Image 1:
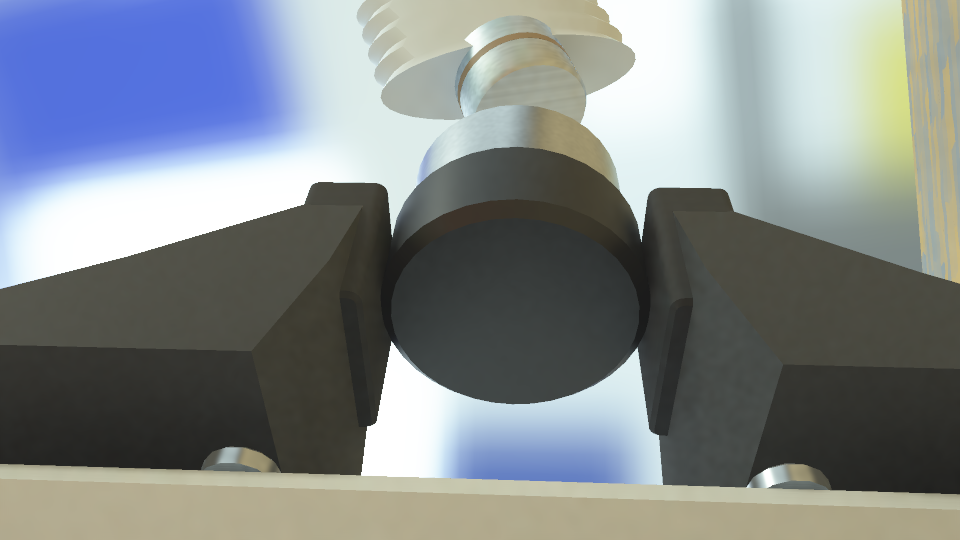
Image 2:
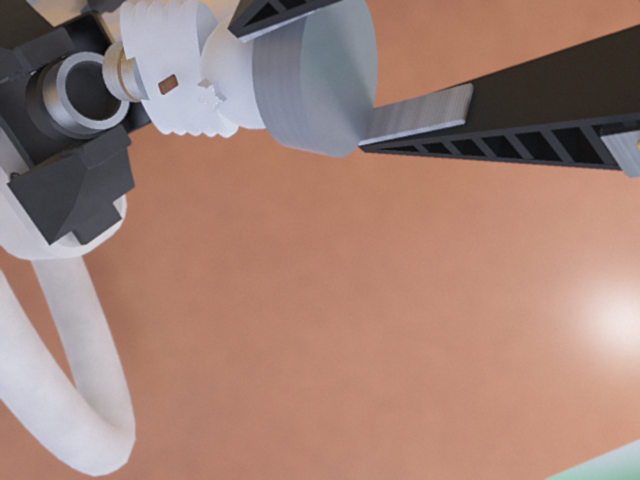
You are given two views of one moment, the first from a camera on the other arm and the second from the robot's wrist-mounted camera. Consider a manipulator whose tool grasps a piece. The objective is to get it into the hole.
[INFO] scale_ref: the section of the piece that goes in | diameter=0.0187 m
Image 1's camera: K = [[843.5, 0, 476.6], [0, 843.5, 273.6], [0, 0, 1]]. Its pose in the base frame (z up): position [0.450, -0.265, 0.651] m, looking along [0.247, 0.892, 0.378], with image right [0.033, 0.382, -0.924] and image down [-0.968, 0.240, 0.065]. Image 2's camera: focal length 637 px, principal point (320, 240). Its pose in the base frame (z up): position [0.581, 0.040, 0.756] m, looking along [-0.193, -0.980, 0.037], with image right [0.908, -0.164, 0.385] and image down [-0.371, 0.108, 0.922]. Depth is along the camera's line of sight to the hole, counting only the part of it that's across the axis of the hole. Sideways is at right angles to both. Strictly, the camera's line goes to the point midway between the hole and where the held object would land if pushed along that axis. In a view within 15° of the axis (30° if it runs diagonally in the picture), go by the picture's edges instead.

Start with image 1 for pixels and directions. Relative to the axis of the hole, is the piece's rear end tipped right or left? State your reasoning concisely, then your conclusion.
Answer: Tip at (530, 116)
30 mm back along its center line: (480, 14)
If it were straight, that would be at (530, 35)
The difference has a component of 49.3 px left
At about 5.64 px/mm, that's 49.3 / 5.64 = 8.7 mm
Its rear end leans asin(8.7 / 30) = 17° that way, so its tip points right
=> left
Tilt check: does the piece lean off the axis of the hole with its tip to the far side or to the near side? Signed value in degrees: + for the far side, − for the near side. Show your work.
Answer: Tip at (530, 116)
30 mm back along its center line: (480, 14)
If it were straight, that would be at (530, 35)
The difference has a component of 25.4 px to the near side
At about 5.44 px/mm, that's 25.4 / 5.44 = 4.7 mm
Its rear end leans asin(4.7 / 30) = 9° that way, so its tip points to the far side
=> 9
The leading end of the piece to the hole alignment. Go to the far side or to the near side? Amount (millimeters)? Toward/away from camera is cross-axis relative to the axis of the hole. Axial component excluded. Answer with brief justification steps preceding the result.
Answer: Tip at (530, 116), hole at (516, 196)
Gap along the axis ≈ 23.0 mm
Pushed straight in, it lands at (530, 200)
Its miss has a component of 3.9 px to the far side
Scale that way ≈ 6.42 px/mm
Offset = 3.9 / 6.42 = 0.6 mm
=> near side, 0.6 mm
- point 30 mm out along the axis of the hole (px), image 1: (518, 91)
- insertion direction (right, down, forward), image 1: [-0.05, 0.63, -0.78]
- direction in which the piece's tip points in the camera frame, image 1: [0.25, 0.71, -0.65]
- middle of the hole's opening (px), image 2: (94, 90)
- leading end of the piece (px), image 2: (123, 71)
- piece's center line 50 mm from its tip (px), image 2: (255, 70)
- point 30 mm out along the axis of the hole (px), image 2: (139, 70)
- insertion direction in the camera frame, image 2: [-0.71, 0.04, 0.70]
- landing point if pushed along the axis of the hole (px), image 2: (90, 86)
